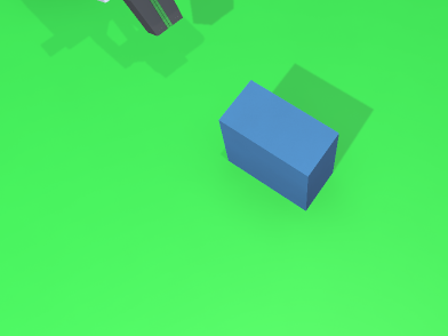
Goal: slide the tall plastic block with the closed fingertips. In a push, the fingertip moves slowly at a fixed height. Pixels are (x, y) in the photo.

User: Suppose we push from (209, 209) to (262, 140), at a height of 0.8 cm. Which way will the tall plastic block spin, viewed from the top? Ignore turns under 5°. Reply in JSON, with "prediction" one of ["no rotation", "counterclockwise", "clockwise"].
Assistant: {"prediction": "clockwise"}
